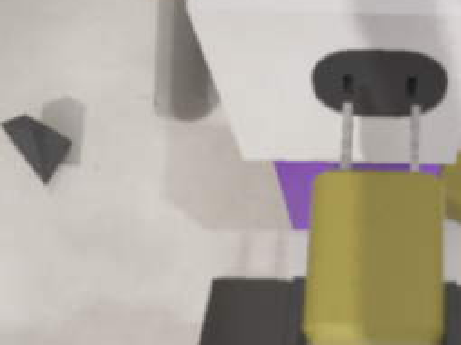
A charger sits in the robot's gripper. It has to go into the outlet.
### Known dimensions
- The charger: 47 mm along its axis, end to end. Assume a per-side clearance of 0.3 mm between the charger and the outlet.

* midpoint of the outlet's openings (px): [379, 86]
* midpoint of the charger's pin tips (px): [382, 113]
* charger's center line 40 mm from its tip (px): [374, 312]
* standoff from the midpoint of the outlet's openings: 10.8 mm
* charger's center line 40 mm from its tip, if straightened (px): [380, 315]
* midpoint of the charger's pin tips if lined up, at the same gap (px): [379, 133]
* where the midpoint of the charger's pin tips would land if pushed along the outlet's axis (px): [382, 64]
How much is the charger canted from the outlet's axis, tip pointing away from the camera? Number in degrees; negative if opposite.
+2.0
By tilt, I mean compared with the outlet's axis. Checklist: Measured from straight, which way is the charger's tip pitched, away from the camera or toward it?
The tip is pitched 2.0° away from the camera.
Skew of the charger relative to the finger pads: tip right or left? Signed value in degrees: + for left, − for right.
0.0
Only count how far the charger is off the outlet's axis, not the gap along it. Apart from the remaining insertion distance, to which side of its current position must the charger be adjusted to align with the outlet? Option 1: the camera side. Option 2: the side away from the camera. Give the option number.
2
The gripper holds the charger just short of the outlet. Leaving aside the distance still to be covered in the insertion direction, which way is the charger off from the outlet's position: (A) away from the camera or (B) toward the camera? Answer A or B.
B
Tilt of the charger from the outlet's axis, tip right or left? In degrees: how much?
right, 1.4°
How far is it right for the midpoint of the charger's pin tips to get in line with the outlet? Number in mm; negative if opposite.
-0.5
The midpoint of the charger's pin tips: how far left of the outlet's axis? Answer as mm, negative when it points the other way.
-0.5
